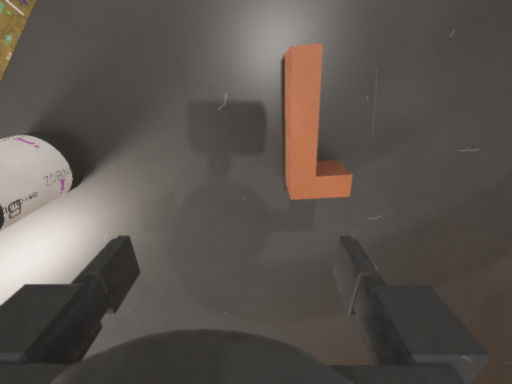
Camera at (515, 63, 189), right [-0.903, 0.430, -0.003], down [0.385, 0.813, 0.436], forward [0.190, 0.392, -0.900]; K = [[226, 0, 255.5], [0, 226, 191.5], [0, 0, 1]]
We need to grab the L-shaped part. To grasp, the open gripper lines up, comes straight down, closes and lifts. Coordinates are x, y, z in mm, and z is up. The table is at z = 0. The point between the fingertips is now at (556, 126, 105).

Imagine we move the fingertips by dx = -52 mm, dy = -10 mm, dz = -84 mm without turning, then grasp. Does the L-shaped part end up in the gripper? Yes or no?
Yes

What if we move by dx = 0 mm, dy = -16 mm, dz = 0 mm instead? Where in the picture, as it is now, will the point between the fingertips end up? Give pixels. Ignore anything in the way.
(218, 229)

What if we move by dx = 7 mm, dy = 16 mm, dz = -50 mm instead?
(243, 225)

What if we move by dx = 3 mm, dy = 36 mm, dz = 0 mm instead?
(261, 302)

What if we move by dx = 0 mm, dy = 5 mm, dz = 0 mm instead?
(240, 262)
